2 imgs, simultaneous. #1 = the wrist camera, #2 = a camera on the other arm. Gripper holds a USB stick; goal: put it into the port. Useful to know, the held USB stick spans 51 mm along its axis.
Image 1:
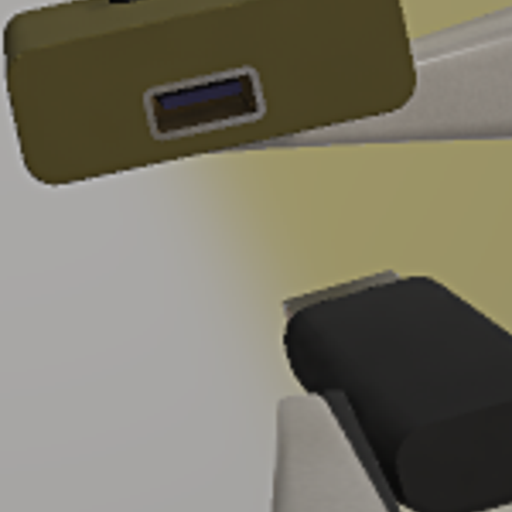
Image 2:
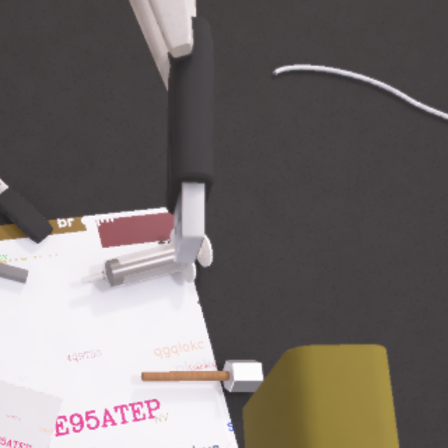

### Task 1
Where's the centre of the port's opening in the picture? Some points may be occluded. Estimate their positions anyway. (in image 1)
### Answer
x=204, y=103
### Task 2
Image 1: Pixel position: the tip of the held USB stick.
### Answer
x=342, y=305
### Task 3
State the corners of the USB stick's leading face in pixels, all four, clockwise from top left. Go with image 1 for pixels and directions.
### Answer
x=280, y=300, x=392, y=268, x=404, y=310, x=292, y=342
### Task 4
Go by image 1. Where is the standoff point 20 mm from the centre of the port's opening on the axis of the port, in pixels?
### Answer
x=229, y=129
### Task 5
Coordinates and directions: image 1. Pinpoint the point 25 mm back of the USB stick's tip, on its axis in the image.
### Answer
x=404, y=366
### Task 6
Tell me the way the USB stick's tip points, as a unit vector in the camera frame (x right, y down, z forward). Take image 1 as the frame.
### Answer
[0.02, 0.00, 1.00]
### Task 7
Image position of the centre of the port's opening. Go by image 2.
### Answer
x=288, y=385
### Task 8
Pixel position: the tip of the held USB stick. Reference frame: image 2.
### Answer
x=188, y=250
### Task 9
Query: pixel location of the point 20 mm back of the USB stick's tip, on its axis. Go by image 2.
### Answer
x=189, y=163
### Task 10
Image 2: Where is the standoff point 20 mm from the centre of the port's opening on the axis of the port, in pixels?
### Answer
x=280, y=292
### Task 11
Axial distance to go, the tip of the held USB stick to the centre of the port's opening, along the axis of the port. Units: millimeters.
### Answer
27 mm
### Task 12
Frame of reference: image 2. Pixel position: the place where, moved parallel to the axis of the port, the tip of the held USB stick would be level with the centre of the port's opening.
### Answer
x=194, y=377
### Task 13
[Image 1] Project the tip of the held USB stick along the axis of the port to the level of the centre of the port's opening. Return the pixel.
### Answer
x=293, y=247
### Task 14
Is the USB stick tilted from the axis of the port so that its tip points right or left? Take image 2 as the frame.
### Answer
left
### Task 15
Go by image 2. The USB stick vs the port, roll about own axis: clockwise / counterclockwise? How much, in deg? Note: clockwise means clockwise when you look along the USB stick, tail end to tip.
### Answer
3.5° counterclockwise
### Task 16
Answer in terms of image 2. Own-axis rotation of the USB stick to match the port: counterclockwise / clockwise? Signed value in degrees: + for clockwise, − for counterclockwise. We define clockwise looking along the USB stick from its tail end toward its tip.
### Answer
3.5
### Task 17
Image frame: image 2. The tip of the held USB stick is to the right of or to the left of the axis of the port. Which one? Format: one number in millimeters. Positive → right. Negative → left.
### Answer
-18
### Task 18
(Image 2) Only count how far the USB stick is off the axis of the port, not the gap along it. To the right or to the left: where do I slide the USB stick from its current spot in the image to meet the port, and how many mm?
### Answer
To the right, 18 mm
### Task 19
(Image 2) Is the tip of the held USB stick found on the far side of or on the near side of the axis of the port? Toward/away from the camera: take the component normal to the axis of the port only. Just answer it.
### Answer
near side
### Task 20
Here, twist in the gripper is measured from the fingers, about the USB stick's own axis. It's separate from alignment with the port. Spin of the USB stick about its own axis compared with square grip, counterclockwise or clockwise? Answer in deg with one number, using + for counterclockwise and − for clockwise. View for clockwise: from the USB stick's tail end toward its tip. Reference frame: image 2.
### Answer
14.7
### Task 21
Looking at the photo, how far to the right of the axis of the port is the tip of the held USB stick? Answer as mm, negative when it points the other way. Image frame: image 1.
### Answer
11
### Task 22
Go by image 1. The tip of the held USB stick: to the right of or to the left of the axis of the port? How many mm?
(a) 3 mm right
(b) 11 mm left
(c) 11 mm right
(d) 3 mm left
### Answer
c
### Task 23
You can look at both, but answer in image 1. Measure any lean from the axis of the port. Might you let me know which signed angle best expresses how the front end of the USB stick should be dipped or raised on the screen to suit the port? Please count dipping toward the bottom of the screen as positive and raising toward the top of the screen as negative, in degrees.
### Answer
-2.8°
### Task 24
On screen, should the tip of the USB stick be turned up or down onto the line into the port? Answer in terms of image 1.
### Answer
up
